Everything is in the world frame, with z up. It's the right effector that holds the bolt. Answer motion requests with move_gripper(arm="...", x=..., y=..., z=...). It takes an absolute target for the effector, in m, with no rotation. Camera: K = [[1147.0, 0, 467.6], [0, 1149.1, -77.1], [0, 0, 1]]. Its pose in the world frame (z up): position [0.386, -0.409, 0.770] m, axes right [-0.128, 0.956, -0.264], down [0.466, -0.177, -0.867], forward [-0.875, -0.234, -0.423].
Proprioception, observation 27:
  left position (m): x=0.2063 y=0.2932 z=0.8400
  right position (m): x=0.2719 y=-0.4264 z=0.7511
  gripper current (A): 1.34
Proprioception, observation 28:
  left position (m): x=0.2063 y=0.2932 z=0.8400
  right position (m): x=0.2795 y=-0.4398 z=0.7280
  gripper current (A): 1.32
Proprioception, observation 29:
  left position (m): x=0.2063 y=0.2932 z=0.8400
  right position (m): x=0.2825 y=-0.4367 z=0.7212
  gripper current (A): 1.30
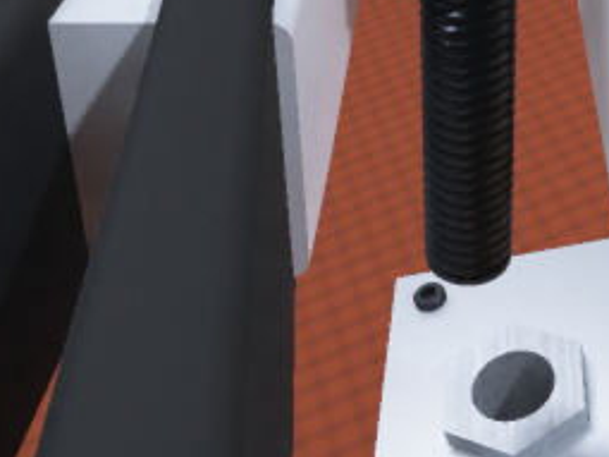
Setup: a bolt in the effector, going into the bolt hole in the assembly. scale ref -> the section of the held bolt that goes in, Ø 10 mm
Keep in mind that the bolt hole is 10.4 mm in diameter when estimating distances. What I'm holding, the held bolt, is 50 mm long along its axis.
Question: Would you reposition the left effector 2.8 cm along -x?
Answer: move_gripper(arm="left", x=0.1783, y=0.2932, z=0.8400)

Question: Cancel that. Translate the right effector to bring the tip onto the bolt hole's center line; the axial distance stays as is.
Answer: move_gripper(arm="right", x=0.2826, y=-0.4367, z=0.7212)
